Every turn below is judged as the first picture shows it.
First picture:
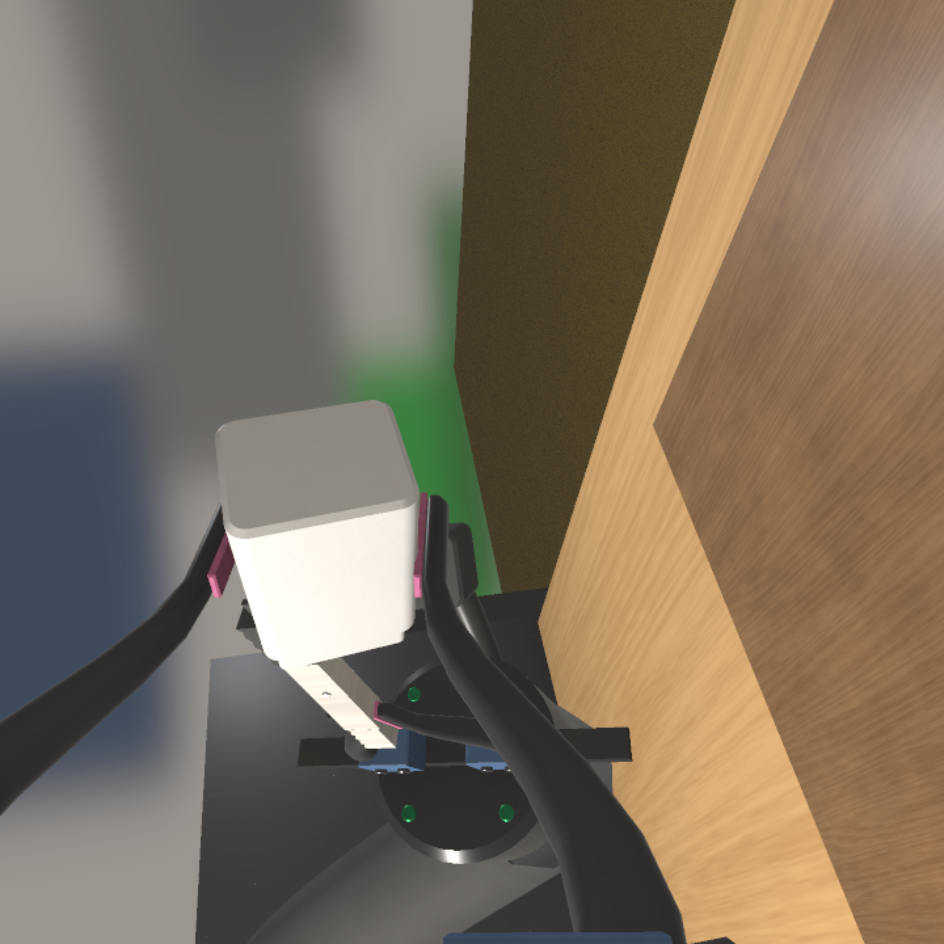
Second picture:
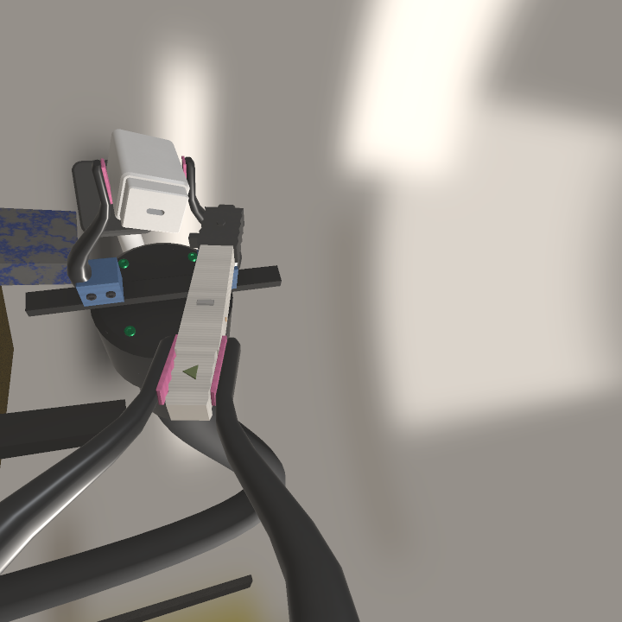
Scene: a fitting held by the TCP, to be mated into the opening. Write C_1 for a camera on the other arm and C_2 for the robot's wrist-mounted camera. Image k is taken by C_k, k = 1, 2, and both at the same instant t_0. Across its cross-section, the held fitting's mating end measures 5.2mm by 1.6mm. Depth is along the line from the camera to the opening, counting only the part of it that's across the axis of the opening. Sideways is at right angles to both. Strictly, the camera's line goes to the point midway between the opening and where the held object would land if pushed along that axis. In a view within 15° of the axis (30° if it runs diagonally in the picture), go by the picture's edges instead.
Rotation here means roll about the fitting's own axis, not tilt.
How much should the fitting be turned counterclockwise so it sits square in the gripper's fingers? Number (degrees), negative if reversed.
0
